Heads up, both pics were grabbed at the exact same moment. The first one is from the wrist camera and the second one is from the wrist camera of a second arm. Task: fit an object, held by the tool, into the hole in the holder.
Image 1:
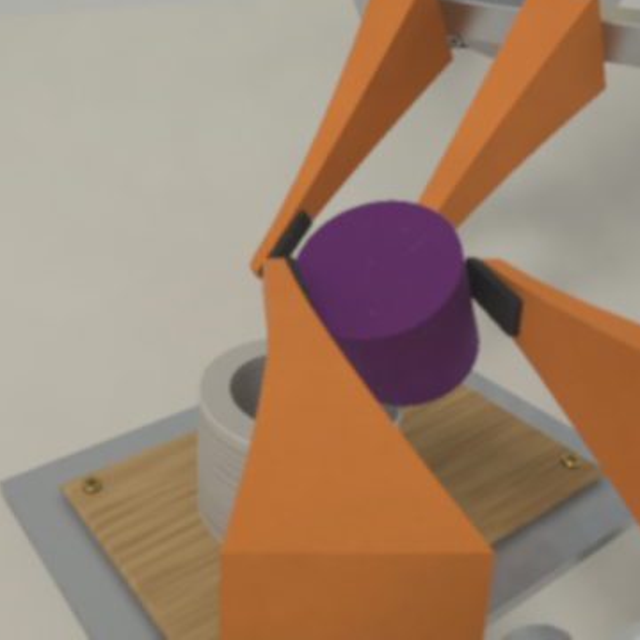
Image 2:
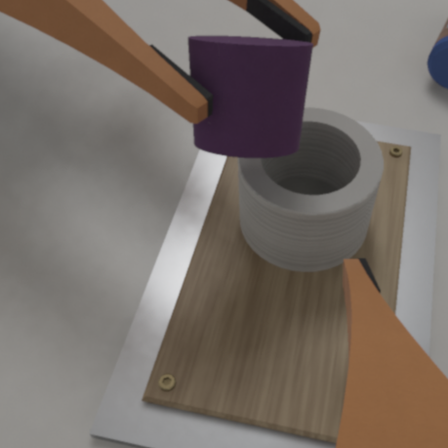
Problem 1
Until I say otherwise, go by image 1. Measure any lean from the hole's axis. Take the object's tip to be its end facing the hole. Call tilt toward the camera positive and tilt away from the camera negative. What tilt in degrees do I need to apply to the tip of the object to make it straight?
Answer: +28°

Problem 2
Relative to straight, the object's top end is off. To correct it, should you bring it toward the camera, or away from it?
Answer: away

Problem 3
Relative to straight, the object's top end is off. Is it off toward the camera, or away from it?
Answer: toward

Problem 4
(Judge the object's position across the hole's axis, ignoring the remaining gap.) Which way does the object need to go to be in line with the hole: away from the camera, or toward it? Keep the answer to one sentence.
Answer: It needs to go away from the camera.

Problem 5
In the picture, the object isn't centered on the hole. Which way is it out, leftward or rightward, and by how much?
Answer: Rightward, 20 mm

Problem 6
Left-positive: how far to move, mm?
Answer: 20 mm

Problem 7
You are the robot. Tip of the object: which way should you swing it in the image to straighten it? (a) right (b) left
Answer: b

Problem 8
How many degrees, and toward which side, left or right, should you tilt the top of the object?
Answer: 18 degrees, right

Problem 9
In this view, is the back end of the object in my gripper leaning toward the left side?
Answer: Yes
